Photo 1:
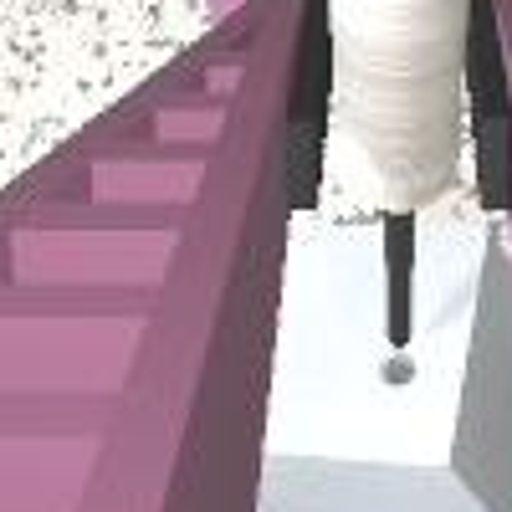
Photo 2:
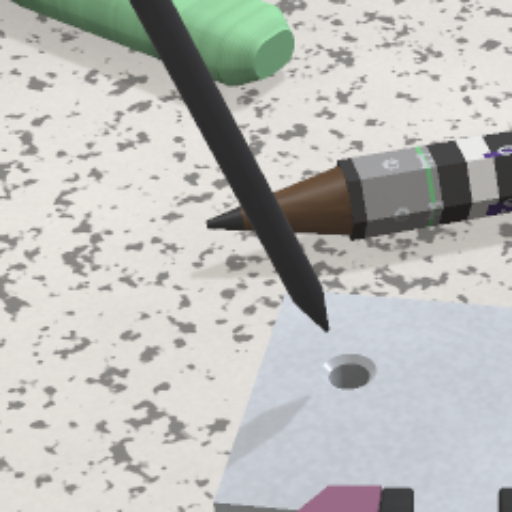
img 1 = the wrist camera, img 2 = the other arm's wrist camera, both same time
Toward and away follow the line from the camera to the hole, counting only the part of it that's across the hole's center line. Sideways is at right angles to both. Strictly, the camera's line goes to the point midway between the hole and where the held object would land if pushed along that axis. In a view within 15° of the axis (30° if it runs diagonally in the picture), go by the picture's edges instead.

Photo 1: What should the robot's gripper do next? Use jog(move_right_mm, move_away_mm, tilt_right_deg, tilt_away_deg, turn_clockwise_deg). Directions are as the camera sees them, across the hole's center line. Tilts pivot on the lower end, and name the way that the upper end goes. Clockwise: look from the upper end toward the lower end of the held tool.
jog(-1.2, 1.1, -15, 12, 0)

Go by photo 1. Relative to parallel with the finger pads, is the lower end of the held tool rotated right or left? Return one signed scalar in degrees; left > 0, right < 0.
0.0
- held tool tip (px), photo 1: (399, 349)
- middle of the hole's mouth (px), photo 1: (399, 366)
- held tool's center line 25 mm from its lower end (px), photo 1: (399, 238)
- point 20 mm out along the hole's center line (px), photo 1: (332, 288)
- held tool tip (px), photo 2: (327, 330)
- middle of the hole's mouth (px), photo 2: (349, 371)
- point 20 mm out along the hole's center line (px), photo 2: (335, 173)
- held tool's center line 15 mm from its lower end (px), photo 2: (252, 191)
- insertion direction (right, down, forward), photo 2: [0.01, 0.72, 0.69]
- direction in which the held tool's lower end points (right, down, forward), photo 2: [0.34, 0.67, 0.67]
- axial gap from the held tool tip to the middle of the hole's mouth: 4.4 mm
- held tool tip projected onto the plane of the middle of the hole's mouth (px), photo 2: (330, 370)
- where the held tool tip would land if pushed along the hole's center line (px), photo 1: (412, 365)

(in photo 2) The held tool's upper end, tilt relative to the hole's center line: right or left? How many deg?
left, 19.4°

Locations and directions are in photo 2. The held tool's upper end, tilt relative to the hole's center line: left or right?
left

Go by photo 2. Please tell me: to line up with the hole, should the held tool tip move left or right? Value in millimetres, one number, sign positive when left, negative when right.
-1.6

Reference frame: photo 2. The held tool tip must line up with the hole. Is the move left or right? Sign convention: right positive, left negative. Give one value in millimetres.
1.6
